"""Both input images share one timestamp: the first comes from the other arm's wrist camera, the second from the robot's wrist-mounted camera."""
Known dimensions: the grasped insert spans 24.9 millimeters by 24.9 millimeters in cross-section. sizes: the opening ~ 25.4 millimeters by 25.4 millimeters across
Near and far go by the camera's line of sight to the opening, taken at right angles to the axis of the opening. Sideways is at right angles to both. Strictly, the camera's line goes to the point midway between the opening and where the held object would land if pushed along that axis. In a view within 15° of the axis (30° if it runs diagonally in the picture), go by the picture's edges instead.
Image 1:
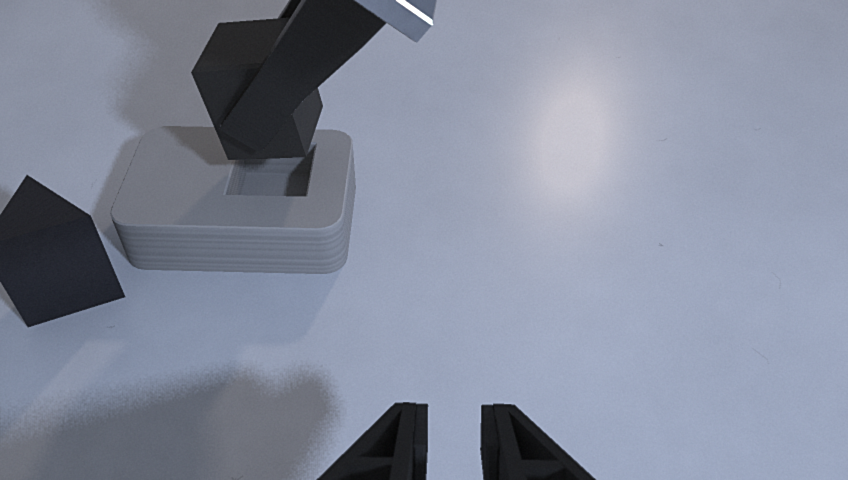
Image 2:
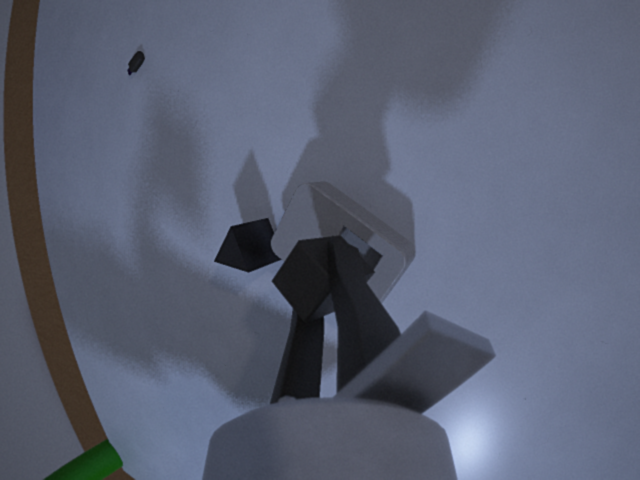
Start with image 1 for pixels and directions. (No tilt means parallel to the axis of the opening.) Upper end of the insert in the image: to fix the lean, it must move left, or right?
right
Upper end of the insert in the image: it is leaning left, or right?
left
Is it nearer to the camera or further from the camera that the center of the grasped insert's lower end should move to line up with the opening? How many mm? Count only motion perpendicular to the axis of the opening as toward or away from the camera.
further, 1.1 mm
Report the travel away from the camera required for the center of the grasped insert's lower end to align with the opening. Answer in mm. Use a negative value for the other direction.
1.1
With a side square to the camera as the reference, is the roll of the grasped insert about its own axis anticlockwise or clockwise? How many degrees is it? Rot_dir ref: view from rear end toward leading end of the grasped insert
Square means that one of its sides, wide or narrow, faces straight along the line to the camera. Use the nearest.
clockwise, 26°
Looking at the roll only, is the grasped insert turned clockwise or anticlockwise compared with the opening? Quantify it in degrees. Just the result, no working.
clockwise, 5°
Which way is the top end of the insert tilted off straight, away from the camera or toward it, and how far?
Away from the camera, 3 degrees
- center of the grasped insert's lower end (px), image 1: (277,134)
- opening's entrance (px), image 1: (271,167)
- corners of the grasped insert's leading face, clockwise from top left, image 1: (252,114), (320,110), (304,157), (233,160)
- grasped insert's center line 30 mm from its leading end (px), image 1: (248,52)
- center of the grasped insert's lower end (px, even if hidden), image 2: (344,271)
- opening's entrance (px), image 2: (350,259)
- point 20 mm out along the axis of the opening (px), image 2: (332,269)
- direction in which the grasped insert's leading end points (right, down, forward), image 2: [0.59, -0.07, 0.80]
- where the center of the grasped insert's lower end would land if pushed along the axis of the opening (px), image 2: (355,264)
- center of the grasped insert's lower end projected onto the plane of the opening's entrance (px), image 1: (283,168)
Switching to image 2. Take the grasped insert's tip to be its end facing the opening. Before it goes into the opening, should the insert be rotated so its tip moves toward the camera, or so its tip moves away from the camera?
It should be rotated so its tip moves away from the camera.
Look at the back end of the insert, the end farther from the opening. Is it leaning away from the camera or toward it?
Away
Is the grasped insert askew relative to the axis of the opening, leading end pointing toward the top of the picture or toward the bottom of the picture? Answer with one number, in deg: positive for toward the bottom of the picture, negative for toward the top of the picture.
9
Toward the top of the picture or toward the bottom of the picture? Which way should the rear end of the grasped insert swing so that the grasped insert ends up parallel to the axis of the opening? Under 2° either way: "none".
down
